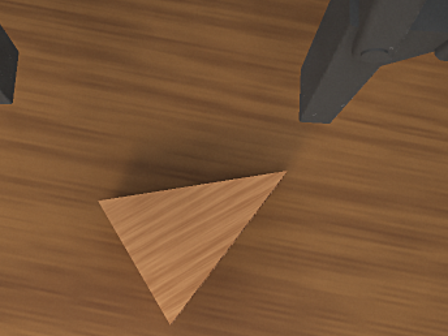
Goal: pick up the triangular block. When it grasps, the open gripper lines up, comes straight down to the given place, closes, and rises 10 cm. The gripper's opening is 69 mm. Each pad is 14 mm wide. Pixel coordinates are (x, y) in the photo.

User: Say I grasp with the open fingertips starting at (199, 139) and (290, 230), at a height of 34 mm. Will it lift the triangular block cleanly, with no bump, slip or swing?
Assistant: No
